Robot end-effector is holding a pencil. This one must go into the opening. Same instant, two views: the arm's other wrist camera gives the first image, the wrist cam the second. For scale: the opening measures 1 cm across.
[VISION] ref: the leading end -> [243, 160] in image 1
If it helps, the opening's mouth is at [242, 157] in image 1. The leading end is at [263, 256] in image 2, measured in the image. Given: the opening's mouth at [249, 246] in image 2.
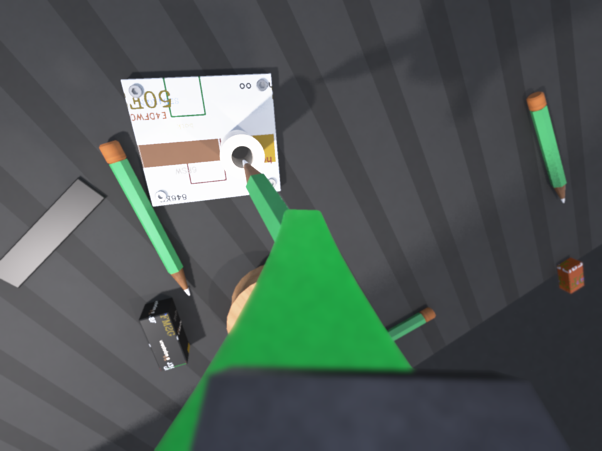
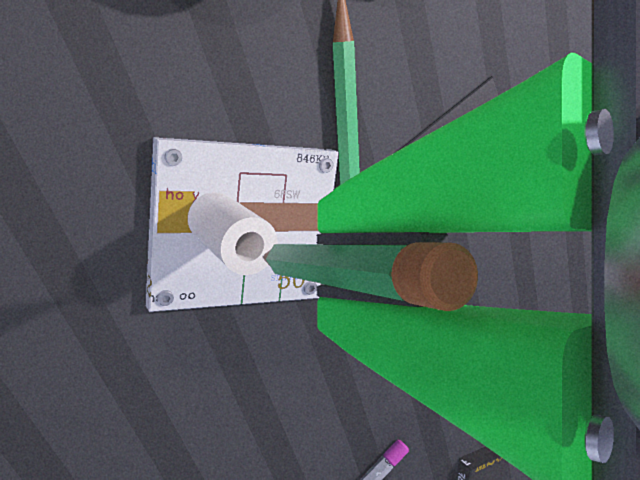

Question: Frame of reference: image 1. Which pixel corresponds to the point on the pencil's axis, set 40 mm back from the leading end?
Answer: [276, 214]
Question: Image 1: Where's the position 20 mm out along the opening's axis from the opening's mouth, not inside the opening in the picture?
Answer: [246, 164]
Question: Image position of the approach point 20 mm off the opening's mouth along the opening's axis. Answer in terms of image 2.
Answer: [275, 267]
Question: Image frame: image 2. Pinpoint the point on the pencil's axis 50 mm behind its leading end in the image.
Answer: [322, 262]
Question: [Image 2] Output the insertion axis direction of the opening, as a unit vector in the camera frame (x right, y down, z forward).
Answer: [-0.48, -0.29, 0.83]
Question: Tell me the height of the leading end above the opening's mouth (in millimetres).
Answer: 10 mm
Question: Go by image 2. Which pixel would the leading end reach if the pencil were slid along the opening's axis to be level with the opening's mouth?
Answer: [250, 246]
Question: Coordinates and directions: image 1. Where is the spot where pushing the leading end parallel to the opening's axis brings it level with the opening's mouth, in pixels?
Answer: [242, 157]
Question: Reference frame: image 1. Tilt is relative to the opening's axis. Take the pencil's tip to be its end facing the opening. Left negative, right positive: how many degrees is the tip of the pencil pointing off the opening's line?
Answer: -9.7°
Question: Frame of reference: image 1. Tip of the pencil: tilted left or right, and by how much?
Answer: Left by 9.7°
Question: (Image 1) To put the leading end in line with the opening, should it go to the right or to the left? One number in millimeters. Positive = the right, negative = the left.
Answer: 0
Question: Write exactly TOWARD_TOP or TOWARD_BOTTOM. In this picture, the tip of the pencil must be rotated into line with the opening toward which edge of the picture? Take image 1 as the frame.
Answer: TOWARD_BOTTOM
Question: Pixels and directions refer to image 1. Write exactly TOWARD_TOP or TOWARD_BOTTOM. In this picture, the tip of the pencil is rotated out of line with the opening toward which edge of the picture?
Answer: TOWARD_TOP
